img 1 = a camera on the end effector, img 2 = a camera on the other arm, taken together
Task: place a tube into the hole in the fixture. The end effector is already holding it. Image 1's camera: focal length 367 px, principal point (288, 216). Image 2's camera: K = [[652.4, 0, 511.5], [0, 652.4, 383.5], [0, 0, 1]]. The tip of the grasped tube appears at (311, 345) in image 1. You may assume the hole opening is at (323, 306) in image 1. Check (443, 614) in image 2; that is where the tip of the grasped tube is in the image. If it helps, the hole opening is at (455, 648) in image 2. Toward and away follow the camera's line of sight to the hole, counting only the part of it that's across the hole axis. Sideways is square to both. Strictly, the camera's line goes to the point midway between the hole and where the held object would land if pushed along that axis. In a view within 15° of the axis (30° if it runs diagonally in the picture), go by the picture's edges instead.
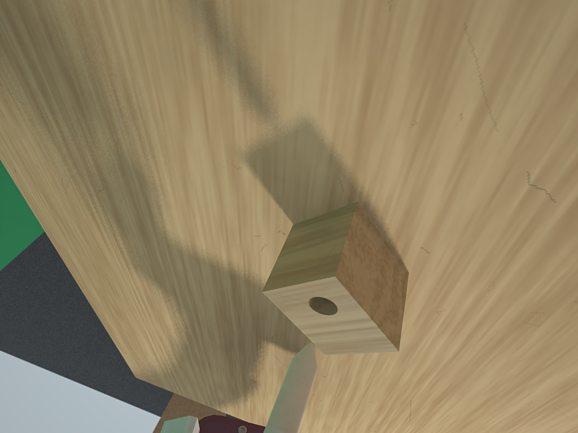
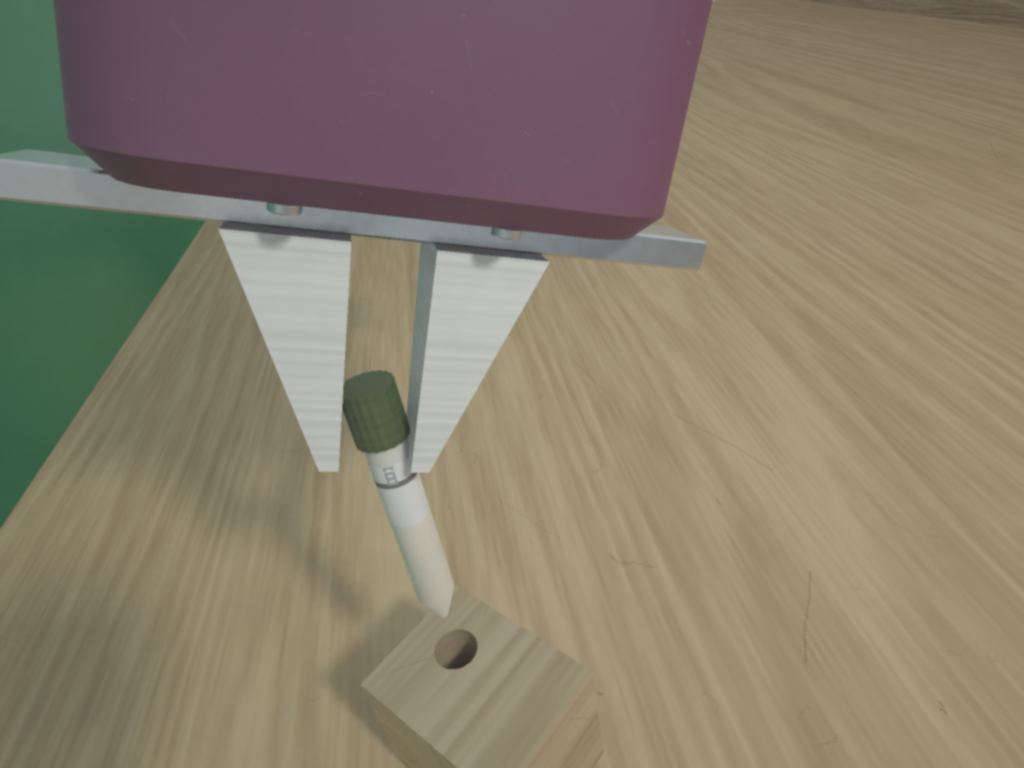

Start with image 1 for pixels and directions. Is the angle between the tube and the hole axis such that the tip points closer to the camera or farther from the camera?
farther

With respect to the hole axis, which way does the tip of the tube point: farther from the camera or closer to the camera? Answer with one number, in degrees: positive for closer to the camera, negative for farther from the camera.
-7

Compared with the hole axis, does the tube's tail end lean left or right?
left

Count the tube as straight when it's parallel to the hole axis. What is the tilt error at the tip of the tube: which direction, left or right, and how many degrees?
Right, 2°

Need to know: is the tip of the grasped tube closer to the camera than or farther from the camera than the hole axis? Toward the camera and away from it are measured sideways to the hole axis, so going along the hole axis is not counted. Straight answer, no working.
farther

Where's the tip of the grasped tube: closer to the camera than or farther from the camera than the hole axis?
farther
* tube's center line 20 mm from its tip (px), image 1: (292, 397)
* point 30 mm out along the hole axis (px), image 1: (299, 381)
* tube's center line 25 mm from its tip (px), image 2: (417, 537)
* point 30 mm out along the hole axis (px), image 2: (430, 575)
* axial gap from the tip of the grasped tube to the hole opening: 16.1 mm
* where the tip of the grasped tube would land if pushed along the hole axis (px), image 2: (456, 651)
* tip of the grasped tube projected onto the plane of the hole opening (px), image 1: (322, 307)

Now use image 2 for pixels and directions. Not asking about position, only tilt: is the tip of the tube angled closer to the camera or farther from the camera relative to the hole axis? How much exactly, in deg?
7 deg closer
